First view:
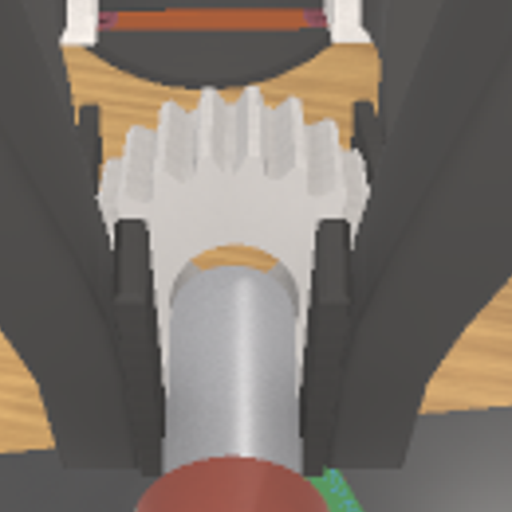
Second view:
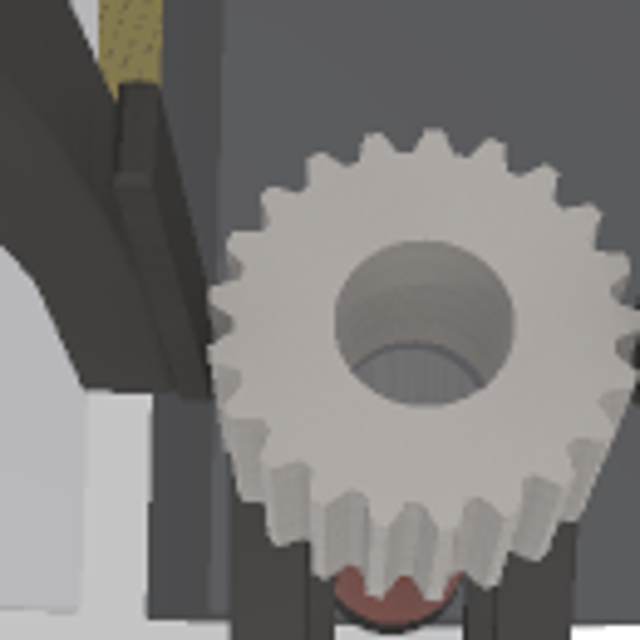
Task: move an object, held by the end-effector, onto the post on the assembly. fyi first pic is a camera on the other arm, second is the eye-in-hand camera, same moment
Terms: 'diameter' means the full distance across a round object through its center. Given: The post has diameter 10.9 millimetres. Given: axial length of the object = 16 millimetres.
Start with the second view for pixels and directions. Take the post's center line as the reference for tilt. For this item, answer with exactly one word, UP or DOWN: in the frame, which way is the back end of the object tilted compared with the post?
UP
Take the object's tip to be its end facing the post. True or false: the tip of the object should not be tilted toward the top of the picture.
False
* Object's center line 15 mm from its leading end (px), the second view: (423, 330)
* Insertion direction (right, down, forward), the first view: [0.00, 0.72, -0.70]
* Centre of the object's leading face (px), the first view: (234, 304)
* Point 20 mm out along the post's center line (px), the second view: (420, 346)
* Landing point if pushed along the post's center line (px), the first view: (234, 317)
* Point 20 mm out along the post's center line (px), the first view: (232, 196)
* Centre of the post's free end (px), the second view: (410, 420)
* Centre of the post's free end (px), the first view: (232, 317)
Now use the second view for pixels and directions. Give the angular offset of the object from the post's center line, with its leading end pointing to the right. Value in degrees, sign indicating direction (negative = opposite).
-1
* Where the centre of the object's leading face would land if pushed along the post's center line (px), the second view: (413, 421)
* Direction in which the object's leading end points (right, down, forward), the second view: [0.00, 0.32, 0.95]
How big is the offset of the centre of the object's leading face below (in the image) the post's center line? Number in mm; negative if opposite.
0.0
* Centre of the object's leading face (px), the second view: (414, 414)
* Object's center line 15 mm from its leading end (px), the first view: (235, 231)
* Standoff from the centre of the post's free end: 2.0 mm
